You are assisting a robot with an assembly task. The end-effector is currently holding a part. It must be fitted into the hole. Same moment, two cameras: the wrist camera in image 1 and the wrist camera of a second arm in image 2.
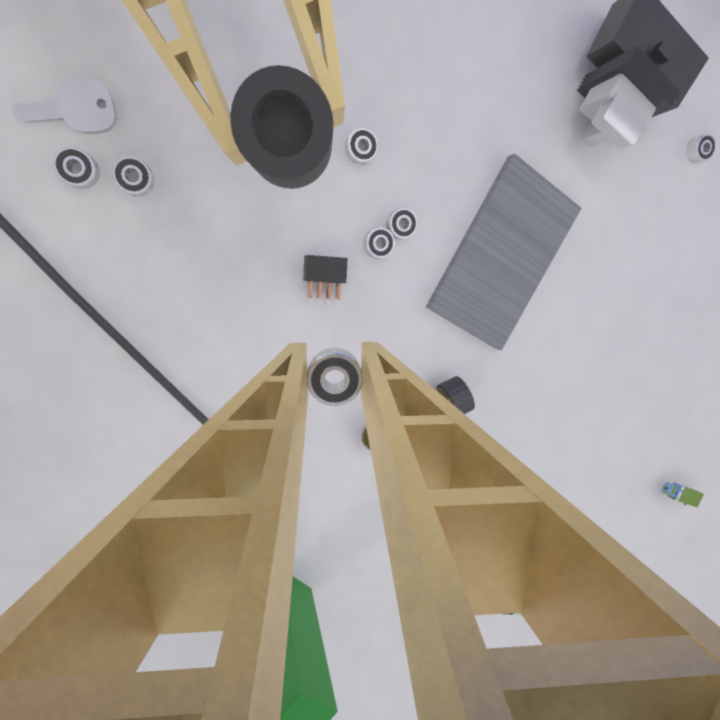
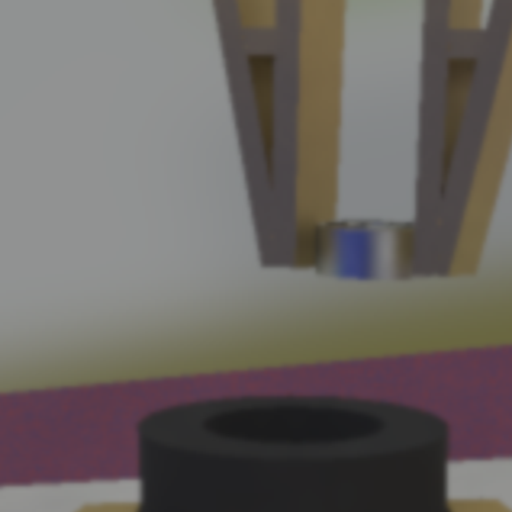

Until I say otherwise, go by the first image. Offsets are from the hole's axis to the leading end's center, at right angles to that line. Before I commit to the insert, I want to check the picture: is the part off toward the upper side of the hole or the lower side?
It's off toward the lower side in the picture.

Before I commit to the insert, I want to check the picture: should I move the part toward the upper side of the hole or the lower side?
Move it toward the upper side in the picture.

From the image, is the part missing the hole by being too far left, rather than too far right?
No

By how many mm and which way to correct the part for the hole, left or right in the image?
13 mm left

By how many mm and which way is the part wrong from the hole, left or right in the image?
13 mm right
